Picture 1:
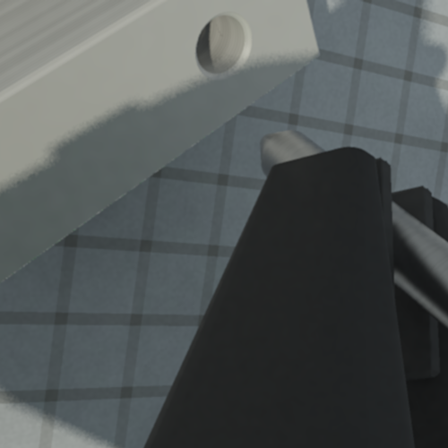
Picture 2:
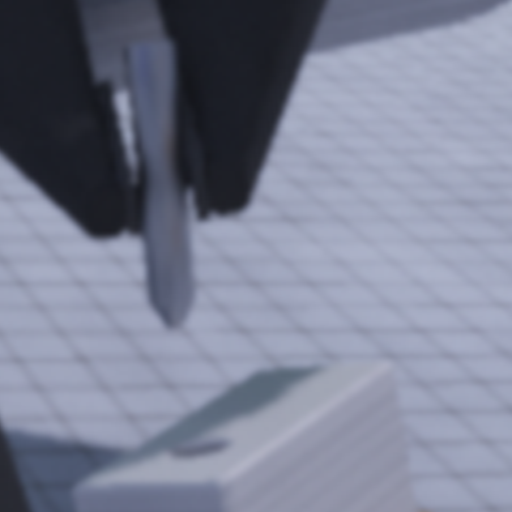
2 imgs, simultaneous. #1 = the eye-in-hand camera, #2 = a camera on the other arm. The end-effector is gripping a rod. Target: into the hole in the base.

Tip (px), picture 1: [267, 141]
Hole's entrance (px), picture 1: [224, 46]
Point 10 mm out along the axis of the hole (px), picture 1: [275, 72]
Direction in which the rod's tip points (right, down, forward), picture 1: [-0.62, -0.49, 0.61]
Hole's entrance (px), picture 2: [198, 448]
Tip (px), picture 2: [175, 328]
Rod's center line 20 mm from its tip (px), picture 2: [160, 176]
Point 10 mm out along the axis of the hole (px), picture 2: [184, 374]
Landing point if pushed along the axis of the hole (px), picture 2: [194, 433]
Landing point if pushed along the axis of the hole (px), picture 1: [193, 99]

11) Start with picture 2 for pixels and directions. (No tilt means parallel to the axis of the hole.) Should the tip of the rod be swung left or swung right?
It should be swung right.

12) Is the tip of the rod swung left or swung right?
It's swung left.

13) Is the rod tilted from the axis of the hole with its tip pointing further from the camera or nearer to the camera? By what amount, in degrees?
6.3° nearer

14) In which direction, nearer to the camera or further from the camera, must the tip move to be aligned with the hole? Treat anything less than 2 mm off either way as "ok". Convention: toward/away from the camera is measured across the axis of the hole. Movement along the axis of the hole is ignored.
Nearer

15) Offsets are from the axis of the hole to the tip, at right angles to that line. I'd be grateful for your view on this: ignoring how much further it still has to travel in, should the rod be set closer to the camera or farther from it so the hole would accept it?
closer

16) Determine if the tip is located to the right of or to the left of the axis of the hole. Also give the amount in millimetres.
0 mm

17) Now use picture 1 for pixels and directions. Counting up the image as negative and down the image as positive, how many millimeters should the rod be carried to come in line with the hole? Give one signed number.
-8 mm

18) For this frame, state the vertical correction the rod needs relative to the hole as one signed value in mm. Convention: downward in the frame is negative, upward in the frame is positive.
+8 mm

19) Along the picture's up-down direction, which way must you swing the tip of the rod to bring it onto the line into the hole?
Downward

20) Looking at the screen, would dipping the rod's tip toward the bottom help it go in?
Yes
